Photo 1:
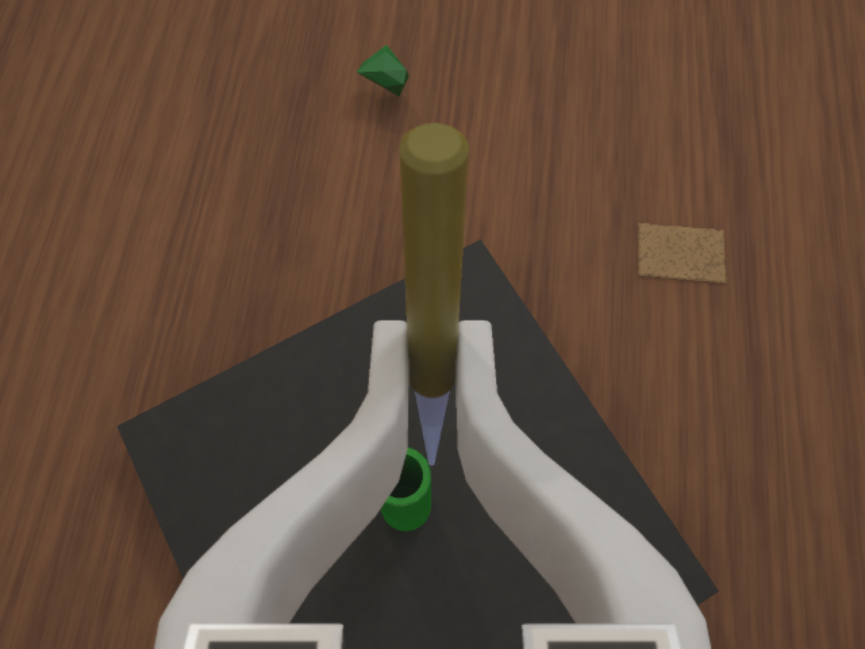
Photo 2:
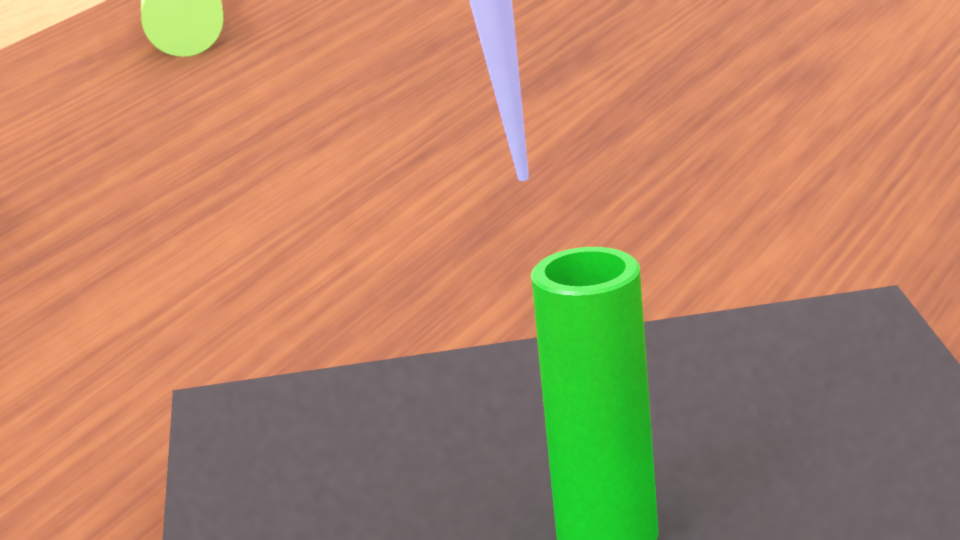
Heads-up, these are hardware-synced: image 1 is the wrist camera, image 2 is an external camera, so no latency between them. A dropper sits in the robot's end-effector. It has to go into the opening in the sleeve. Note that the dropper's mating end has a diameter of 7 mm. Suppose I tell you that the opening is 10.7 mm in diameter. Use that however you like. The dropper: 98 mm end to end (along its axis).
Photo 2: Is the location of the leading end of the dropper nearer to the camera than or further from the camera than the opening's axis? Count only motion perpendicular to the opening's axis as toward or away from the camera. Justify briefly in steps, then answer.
Lower end at [523, 178], opening at [585, 268]
Gap along the axis ≈ 12.5 mm
Pushed straight in, it lands at [532, 265]
Its miss has a component of 8.1 px further from the camera
Scale that way ≈ 3.2 px/mm
Offset = 8.1 / 3.2 = 2.5 mm
=> further
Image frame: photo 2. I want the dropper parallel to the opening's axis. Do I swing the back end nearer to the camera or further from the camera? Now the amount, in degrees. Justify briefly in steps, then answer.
If it were straight, the dropper would be seen about 68° from end-on
It's seen about 59° from end-on
Its back end leans 68 - 59 = 9° nearer to the camera, so its lower end points further from the camera
=> 9° further
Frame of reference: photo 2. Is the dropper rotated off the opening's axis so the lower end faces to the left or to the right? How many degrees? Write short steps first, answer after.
Lower end at [523, 178]
20 mm back along its center line: [498, 41]
If it were straight, that would be at [509, 30]
The difference has a component of 11.3 px to the left
At about 8.05 px/mm, that's 11.3 / 8.05 = 1.4 mm
Its back end leans asin(1.4 / 20) = 4° that way, so its lower end points to the right
=> 4° right
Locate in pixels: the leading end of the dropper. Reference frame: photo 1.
[431, 462]
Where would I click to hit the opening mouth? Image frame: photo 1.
[400, 475]
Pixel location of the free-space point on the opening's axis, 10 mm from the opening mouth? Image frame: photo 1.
[399, 466]
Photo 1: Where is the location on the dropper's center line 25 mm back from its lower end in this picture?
[432, 413]
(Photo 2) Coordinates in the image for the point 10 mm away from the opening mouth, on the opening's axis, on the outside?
[579, 198]
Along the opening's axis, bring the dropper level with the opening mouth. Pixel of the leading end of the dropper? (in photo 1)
[431, 474]
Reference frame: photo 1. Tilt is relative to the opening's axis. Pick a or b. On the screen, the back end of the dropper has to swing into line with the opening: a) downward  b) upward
a
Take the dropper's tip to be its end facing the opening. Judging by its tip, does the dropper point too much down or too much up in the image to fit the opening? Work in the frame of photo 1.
down
